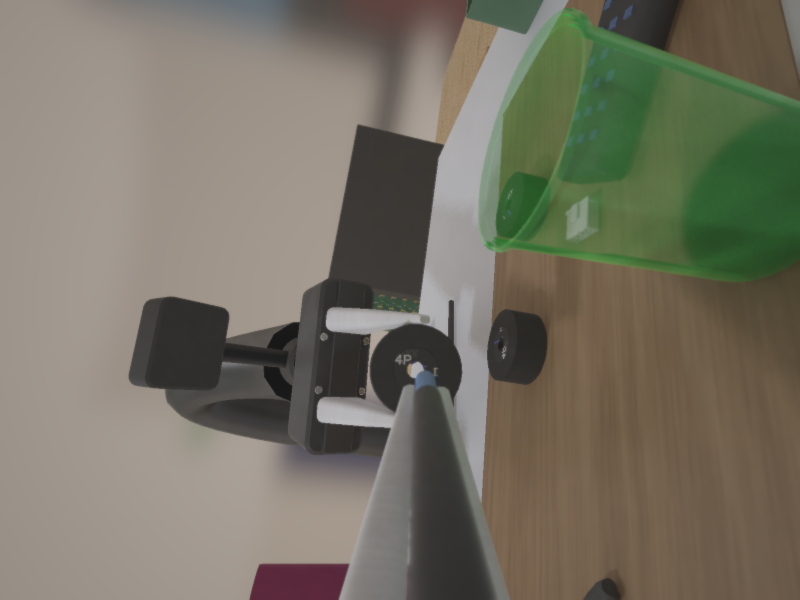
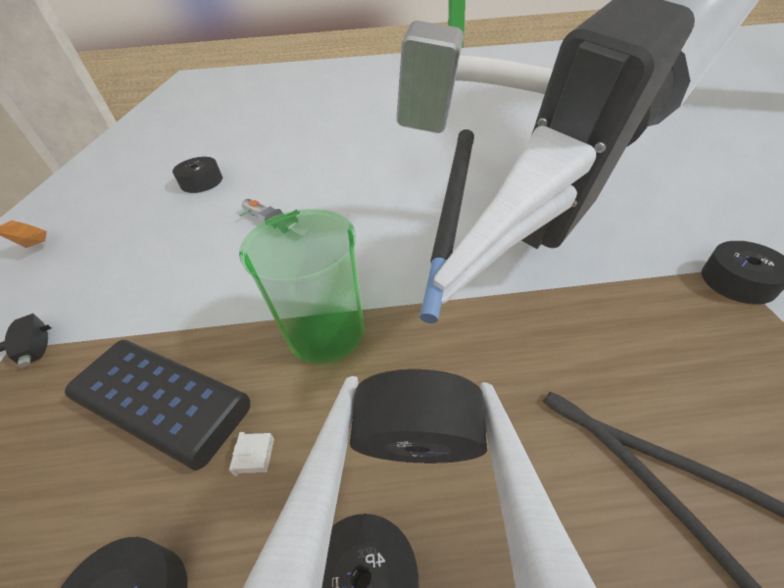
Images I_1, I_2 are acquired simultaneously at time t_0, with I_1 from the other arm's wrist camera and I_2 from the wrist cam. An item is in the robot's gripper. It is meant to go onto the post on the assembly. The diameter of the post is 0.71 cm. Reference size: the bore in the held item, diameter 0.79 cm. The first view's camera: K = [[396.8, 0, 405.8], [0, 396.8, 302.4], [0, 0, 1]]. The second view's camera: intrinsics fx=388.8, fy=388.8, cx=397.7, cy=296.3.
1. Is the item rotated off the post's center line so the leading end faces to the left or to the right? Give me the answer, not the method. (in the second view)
left
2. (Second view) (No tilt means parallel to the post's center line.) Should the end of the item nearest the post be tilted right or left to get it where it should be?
right
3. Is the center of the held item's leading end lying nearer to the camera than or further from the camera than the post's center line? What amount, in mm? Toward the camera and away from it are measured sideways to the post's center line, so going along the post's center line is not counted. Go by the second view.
3.3 mm nearer
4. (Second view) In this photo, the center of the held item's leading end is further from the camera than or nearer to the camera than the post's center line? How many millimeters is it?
3.3 mm nearer
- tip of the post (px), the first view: (425, 380)
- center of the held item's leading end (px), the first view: (415, 369)
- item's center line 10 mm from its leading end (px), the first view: (415, 369)
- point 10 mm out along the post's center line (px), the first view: (424, 375)
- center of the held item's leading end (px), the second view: (418, 393)
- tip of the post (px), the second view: (428, 318)
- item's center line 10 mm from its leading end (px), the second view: (418, 423)
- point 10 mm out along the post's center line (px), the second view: (424, 341)
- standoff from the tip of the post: 30.9 mm
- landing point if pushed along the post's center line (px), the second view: (434, 315)
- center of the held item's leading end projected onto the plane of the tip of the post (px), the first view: (415, 384)
